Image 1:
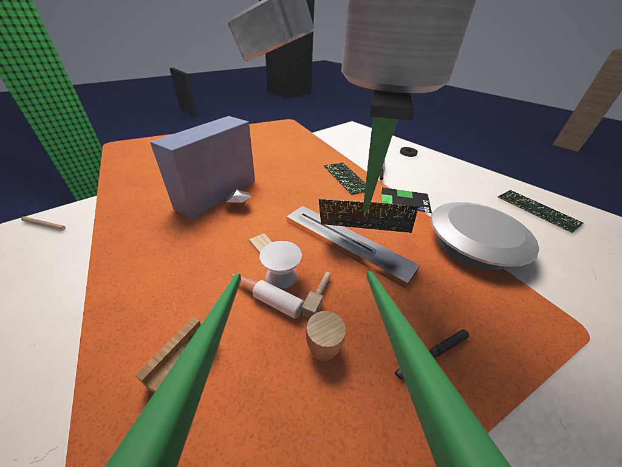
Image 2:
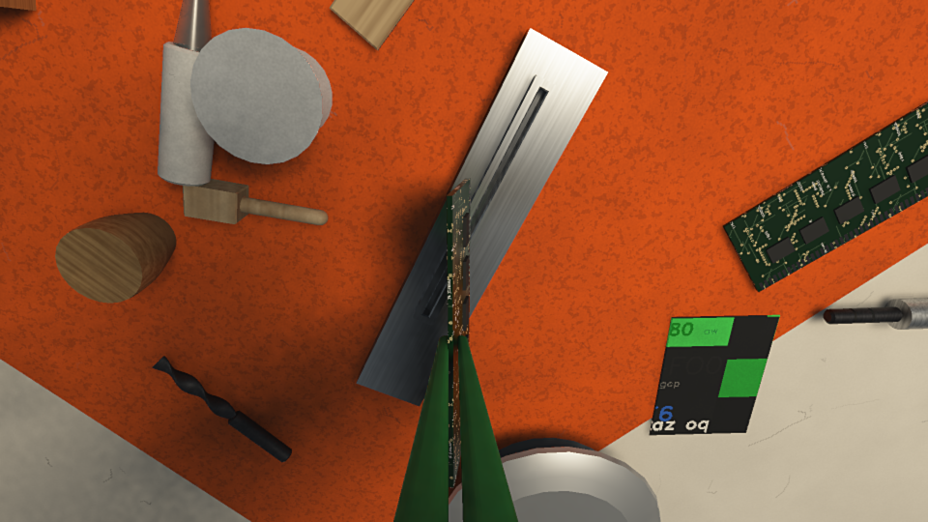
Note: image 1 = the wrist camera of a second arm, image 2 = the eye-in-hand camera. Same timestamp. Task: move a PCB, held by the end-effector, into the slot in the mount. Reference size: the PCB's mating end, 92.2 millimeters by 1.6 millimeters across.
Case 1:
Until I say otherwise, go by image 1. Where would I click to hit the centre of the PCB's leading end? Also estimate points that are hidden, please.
(364, 228)
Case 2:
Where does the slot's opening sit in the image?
(334, 230)
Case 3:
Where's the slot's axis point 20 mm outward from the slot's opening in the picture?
(336, 216)
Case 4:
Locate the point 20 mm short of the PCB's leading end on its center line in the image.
(365, 214)
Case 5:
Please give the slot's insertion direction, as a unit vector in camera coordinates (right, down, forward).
[-0.04, 0.77, 0.64]
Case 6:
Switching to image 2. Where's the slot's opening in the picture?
(479, 213)
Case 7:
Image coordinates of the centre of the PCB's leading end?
(467, 308)
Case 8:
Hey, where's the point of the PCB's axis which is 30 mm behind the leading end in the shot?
(453, 347)
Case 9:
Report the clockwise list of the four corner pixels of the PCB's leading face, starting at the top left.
(465, 185), (470, 185), (468, 413), (464, 413)
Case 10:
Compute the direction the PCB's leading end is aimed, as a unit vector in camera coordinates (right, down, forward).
[0.14, -0.29, 0.95]
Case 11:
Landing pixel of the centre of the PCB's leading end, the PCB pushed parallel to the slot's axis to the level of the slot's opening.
(466, 289)
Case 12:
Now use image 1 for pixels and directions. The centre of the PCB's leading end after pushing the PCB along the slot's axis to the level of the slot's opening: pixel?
(362, 238)
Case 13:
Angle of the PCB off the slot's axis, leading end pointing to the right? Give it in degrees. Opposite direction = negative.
6
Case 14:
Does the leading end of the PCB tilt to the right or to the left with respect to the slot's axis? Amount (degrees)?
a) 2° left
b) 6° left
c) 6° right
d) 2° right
c
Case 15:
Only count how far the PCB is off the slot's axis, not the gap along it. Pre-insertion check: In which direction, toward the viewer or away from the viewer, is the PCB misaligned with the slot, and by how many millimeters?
Toward the viewer, 5 mm
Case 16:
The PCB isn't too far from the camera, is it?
No, it isn't.
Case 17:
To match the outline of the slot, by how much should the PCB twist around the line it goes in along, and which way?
Clockwise, 26°.
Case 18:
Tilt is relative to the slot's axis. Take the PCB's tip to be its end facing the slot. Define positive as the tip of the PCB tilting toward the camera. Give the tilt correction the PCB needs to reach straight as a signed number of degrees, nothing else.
10
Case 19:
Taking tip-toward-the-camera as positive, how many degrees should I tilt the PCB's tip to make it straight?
10 degrees
